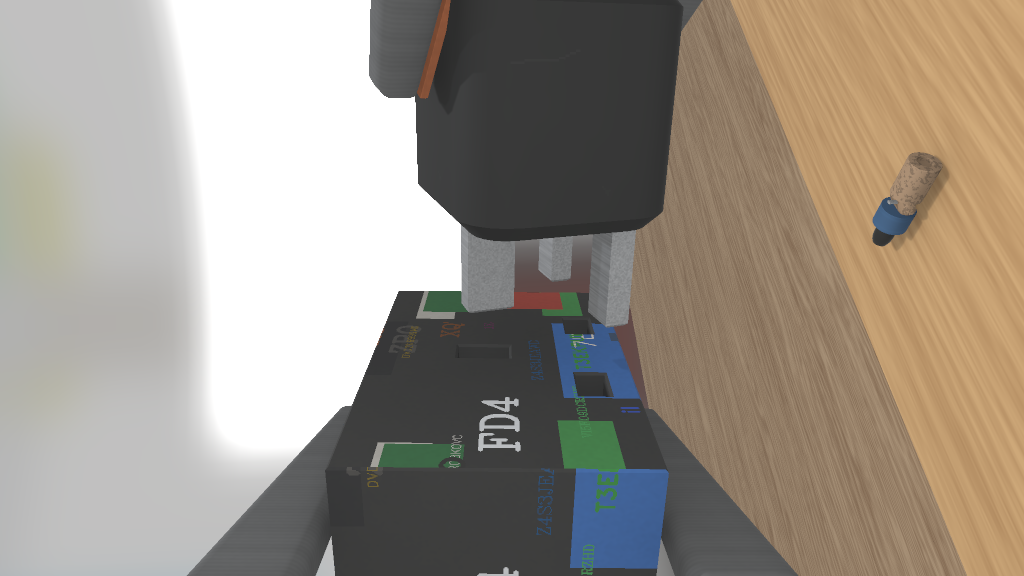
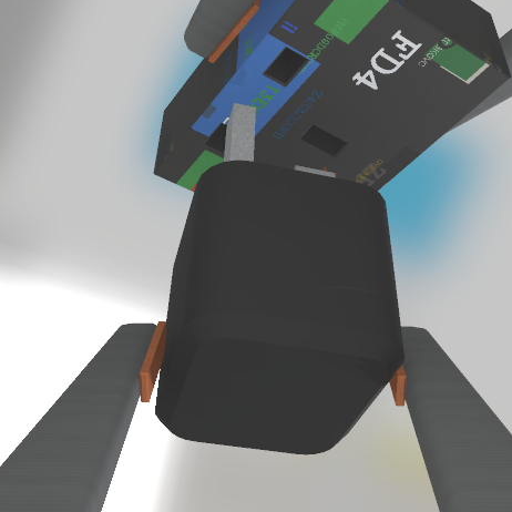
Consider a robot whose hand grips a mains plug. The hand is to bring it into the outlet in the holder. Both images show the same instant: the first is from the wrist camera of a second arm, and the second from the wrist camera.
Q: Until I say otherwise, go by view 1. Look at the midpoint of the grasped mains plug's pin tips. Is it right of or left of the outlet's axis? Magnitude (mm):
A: left, 0.2 mm
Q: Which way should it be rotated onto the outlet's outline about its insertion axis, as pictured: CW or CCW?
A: CW
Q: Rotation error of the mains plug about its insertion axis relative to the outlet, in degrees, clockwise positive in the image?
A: -19
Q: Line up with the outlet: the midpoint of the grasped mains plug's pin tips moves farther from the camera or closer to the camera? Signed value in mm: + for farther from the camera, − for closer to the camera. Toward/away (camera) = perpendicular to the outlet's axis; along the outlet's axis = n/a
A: -5.9
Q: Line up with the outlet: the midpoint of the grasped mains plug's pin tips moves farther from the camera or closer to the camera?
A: closer
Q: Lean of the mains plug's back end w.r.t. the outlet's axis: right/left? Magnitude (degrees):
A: 0 degrees
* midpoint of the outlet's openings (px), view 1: (528, 351)
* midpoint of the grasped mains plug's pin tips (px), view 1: (528, 302)
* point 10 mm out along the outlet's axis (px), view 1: (529, 296)
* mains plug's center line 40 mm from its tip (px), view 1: (535, 58)
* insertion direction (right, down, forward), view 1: [-0.02, 0.93, 0.35]
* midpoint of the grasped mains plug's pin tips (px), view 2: (275, 166)
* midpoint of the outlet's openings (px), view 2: (293, 126)
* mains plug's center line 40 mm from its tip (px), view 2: (273, 346)
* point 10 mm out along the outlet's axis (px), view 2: (293, 162)
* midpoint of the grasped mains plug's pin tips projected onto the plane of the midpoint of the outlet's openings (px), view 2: (275, 143)
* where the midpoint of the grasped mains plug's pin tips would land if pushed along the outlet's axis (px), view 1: (527, 336)
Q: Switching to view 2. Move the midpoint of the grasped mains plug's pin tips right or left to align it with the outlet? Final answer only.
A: right
